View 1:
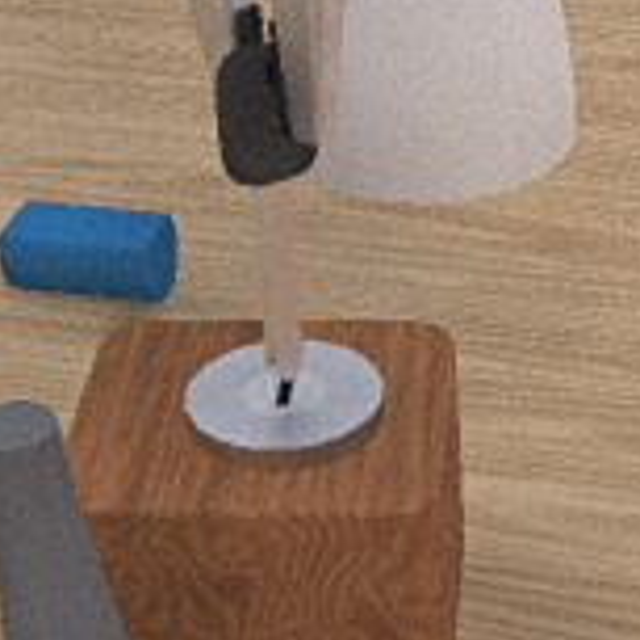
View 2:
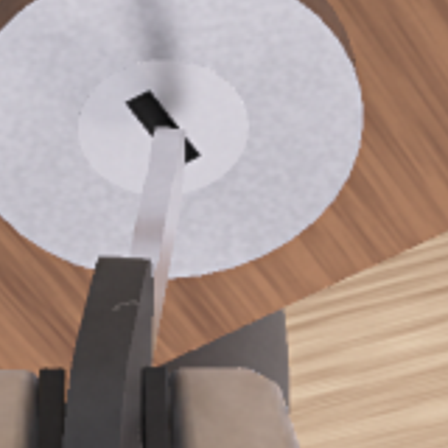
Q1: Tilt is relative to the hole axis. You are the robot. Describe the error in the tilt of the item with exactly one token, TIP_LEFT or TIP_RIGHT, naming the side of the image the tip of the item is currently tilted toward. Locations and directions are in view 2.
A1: TIP_RIGHT
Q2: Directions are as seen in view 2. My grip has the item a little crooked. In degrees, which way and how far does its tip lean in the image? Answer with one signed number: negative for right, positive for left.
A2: -7°
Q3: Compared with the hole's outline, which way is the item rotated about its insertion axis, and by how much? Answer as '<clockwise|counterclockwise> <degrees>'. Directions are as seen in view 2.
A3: clockwise 32
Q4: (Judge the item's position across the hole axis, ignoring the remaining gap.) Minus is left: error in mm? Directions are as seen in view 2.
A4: 0.7 mm
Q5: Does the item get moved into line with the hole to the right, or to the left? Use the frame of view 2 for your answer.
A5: left
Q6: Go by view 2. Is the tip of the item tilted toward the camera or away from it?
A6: away
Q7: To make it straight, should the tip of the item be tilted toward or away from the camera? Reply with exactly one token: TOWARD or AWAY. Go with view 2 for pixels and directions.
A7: TOWARD
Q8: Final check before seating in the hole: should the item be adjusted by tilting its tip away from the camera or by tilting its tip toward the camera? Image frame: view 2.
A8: It should be adjusted by tilting its tip 12° toward the camera.
